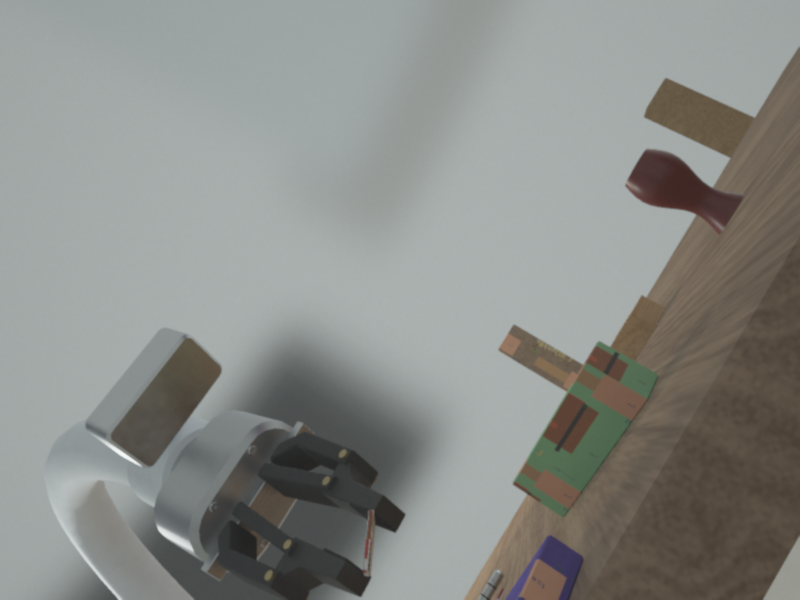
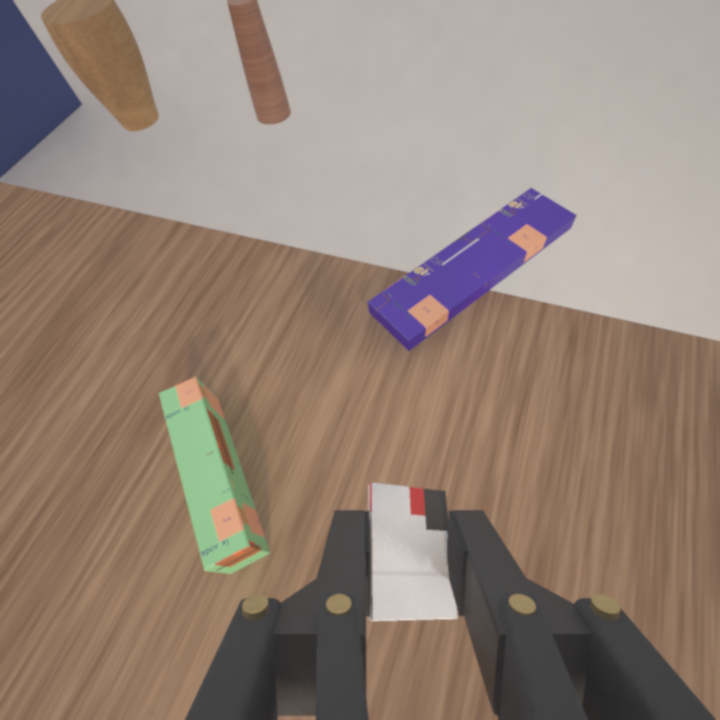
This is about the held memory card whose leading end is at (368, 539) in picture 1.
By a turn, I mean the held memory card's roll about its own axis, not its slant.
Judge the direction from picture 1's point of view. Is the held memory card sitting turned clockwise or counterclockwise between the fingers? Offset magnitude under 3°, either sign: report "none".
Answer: Counterclockwise
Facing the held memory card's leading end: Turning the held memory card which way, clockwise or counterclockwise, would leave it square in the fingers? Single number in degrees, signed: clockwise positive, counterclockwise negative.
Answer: 24.8
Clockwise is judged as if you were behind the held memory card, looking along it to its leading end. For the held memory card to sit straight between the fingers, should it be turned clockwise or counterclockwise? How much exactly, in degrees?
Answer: Counterclockwise, 24.8°
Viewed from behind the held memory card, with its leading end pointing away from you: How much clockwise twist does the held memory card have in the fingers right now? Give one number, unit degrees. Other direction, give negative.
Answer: 24.8
